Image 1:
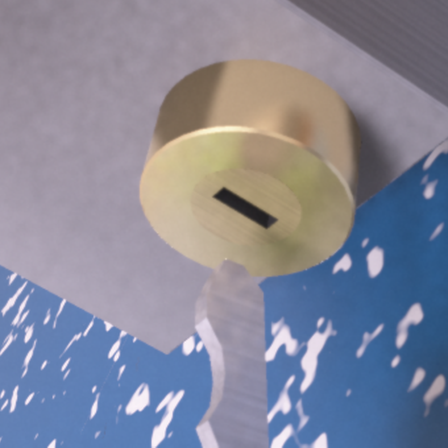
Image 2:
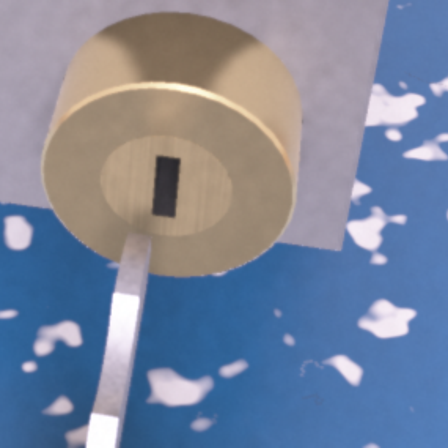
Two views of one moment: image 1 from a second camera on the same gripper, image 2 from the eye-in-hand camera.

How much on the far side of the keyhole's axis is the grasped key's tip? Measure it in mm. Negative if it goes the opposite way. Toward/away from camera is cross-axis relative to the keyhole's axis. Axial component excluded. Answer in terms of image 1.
1.6
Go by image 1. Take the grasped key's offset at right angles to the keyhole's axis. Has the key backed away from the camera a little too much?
Yes
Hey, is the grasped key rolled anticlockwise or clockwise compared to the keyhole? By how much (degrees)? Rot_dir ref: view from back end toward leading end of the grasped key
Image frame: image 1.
0°
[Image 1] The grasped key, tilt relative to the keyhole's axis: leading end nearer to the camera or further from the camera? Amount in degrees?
Nearer, 5°
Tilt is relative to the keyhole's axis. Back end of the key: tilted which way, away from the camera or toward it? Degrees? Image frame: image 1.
Away from the camera, 5°
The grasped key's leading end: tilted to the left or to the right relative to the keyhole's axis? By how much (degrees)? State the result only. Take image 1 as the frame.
Left, 9°
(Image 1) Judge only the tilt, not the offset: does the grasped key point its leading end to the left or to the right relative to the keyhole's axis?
Left
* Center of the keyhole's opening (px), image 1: (245, 208)
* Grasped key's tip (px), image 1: (229, 266)
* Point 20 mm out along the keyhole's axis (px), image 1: (223, 329)
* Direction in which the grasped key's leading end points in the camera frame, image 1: [-0.01, -0.74, 0.67]
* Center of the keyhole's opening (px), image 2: (166, 186)
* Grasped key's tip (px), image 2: (139, 241)
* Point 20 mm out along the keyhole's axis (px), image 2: (141, 319)
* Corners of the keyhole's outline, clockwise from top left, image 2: (156, 154), (181, 157), (175, 218), (151, 214)
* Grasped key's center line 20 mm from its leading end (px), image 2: (109, 409)
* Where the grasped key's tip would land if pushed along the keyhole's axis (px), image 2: (150, 185)
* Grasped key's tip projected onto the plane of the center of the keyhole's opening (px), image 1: (238, 214)
